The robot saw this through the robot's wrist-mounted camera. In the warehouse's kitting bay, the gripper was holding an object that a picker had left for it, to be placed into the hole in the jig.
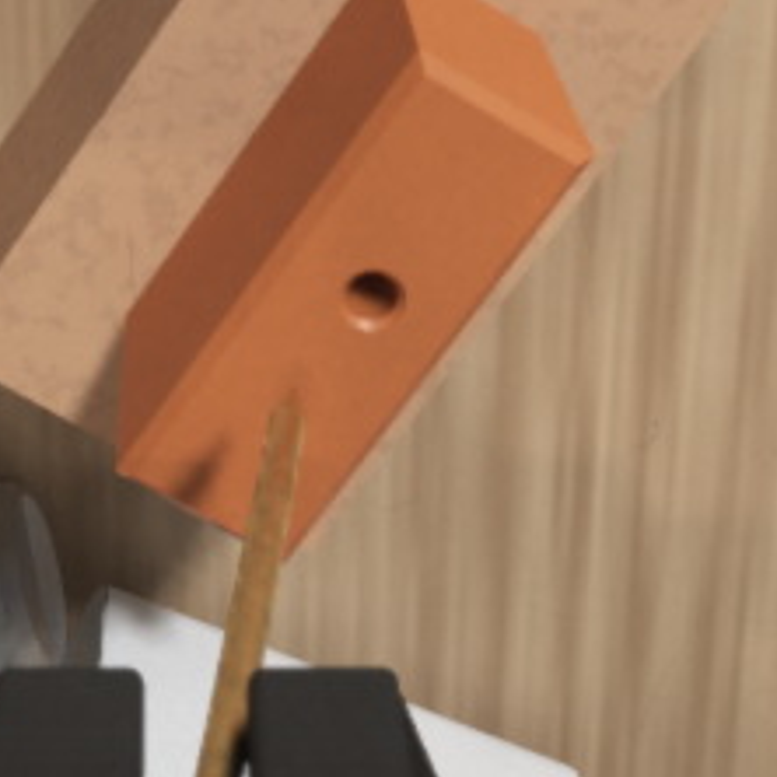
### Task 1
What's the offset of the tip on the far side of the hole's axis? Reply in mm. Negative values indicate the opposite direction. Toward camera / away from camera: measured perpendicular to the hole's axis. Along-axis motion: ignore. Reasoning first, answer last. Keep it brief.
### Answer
Tip at (294, 386), hole at (372, 300)
Gap along the axis ≈ 9.3 mm
Pushed straight in, it lands at (288, 323)
Its miss has a component of 13.0 px away from the camera
Scale that way ≈ 10.79 px/mm
Offset = 13.0 / 10.79 = 1.2 mm
=> 1.2

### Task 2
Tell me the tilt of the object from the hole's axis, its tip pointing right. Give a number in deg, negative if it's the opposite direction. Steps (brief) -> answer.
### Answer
Tip at (294, 386)
30 mm back along its center line: (244, 646)
If it were straight, that would be at (318, 657)
The difference has a component of 72.4 px left
At about 15.99 px/mm, that's 72.4 / 15.99 = 4.5 mm
Its rear end leans asin(4.5 / 30) = 9° that way, so its tip points right
=> 9

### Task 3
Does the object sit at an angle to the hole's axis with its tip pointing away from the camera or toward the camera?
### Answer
Away

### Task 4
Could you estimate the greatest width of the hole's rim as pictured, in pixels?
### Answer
54 px

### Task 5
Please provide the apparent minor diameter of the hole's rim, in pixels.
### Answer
47 px

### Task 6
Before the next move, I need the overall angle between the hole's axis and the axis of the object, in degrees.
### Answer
9°
